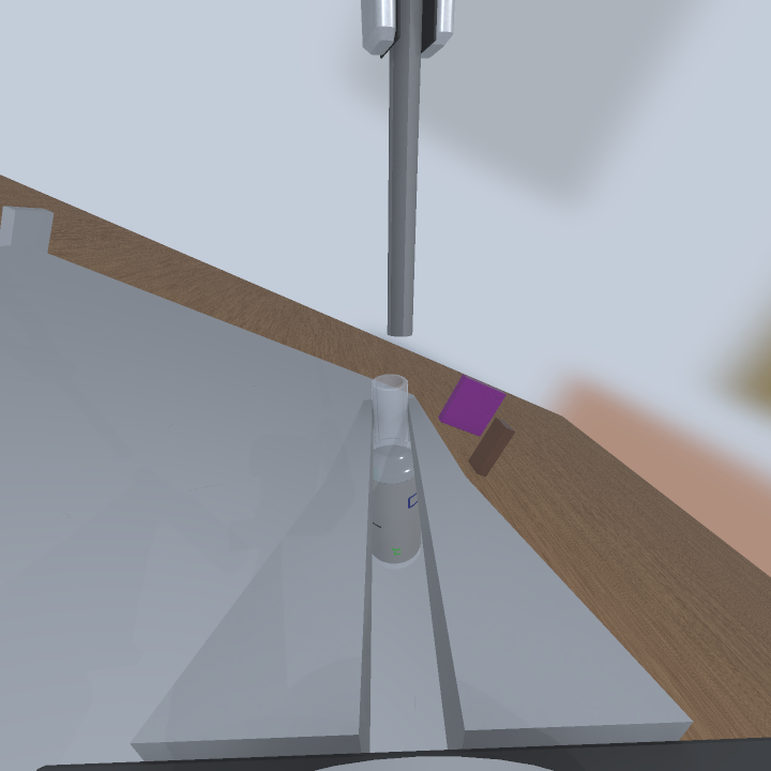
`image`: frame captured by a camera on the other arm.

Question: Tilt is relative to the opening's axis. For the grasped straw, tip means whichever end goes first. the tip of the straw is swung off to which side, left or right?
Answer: left

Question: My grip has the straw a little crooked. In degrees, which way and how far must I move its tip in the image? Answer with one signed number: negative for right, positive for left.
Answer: -2°

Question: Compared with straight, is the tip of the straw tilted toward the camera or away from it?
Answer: The tip is tilted 8° toward the camera.

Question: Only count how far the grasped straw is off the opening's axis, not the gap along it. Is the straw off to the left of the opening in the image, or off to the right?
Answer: It's off to the right.

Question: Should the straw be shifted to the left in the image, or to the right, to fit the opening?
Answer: It should be shifted to the left.

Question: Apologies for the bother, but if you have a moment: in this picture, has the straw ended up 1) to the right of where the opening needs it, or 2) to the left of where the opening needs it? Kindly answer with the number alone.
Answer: 1
